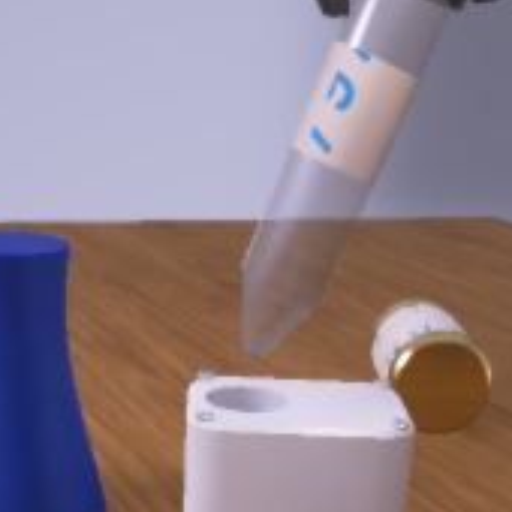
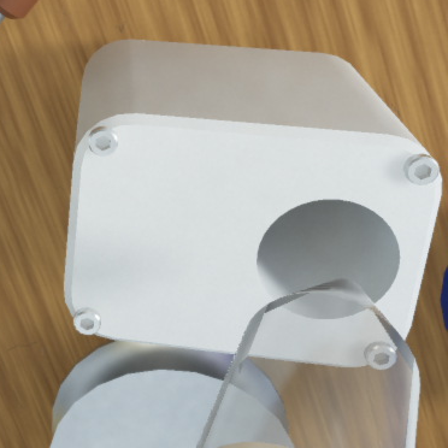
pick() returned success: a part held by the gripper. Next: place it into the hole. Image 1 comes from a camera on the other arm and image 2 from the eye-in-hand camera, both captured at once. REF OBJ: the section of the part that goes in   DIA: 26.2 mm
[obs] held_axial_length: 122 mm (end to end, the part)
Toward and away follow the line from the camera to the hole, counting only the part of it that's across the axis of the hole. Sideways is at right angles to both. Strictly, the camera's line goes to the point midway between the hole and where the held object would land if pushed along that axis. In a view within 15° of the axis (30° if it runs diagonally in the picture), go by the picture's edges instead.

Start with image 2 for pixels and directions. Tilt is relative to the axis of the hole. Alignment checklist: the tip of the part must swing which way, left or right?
left

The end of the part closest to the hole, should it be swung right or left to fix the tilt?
It should be swung left.

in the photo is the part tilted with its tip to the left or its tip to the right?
right

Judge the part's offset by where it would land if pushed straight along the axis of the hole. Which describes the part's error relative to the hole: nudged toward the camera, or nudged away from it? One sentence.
It's nudged toward the camera.
